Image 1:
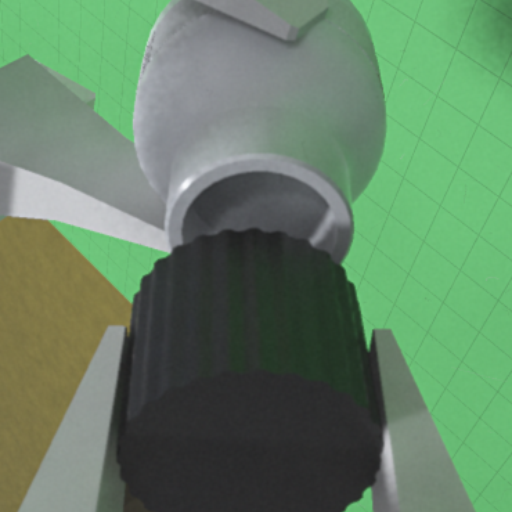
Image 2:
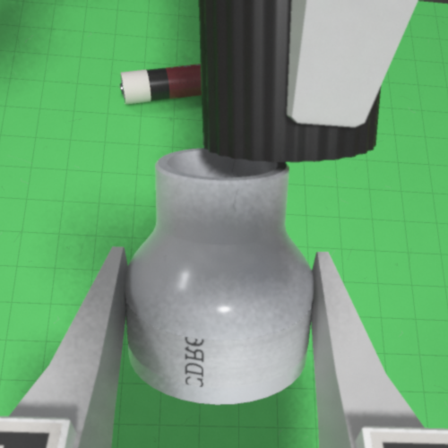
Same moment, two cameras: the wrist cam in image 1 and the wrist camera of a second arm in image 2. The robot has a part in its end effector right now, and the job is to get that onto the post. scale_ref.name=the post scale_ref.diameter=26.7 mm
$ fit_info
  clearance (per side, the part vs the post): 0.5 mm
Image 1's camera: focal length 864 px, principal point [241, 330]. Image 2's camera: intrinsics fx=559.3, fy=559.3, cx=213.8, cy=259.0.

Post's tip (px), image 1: [259, 235]
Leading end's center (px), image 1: [245, 319]
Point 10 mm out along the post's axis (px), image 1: [259, 283]
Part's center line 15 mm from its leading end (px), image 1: [248, 394]
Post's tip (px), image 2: [222, 162]
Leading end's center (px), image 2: [287, 143]
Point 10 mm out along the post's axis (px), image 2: [223, 111]
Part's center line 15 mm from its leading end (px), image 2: [290, 63]
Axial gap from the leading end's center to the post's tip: 3.7 mm
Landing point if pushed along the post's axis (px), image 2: [286, 161]
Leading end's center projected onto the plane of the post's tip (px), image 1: [245, 302]

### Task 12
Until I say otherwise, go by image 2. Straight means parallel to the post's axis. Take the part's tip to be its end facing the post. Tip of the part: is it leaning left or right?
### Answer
Right.

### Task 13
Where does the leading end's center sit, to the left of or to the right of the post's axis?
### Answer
Right

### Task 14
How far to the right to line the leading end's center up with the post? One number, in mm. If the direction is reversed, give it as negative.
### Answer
-12.8

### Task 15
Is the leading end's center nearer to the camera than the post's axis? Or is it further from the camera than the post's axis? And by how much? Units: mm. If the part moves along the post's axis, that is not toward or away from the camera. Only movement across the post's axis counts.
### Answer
2.3 mm further

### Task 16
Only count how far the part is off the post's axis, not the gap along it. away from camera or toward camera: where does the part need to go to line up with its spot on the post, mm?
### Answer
toward camera, 2.3 mm

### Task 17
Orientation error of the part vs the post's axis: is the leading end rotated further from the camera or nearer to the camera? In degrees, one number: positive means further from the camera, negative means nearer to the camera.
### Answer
-1.5

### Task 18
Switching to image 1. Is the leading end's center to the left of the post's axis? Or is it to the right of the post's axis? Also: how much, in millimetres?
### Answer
1.8 mm left

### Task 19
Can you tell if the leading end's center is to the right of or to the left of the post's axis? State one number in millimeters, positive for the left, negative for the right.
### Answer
1.8

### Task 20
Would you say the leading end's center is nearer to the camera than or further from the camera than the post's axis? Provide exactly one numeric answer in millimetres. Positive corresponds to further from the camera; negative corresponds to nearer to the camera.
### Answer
12.9

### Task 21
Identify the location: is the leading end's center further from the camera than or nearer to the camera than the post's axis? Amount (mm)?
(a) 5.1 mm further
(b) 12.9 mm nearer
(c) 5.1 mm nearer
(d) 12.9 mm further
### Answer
d

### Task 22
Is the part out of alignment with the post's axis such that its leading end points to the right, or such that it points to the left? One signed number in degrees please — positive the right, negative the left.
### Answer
-2.2

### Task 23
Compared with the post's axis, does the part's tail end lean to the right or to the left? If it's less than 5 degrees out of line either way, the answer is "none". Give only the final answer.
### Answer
none

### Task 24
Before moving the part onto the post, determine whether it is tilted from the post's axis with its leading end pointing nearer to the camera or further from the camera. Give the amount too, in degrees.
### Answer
2.0 degrees further

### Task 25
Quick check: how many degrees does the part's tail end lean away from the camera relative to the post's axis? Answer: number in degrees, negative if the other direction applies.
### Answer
-2.0
